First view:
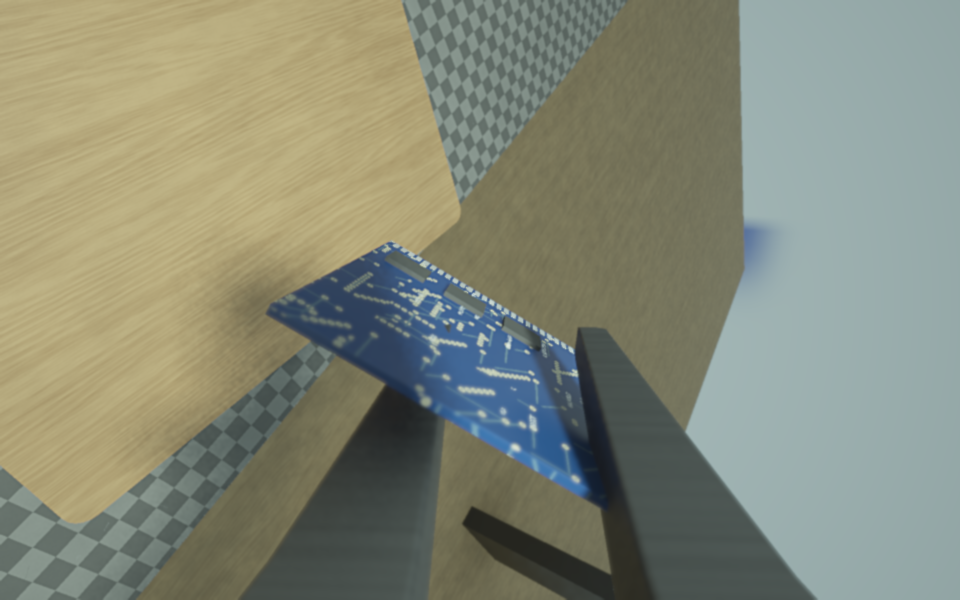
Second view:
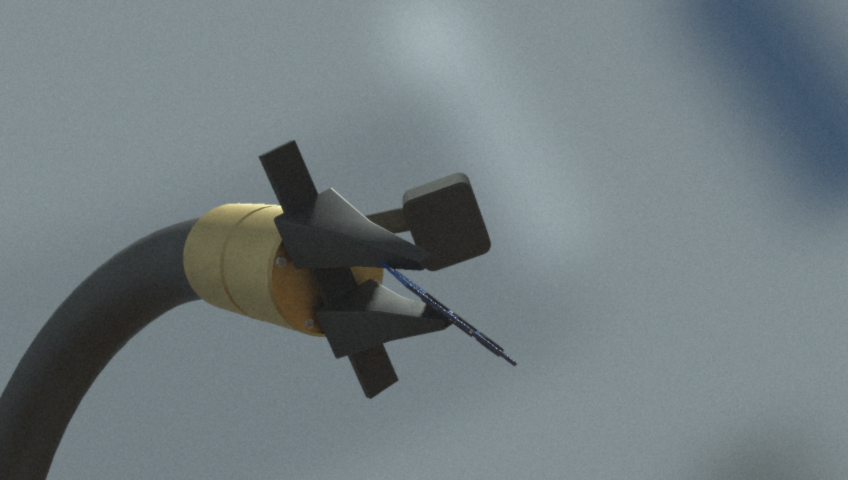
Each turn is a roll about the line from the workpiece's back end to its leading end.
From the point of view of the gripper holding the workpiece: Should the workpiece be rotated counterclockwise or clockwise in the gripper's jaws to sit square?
Counterclockwise
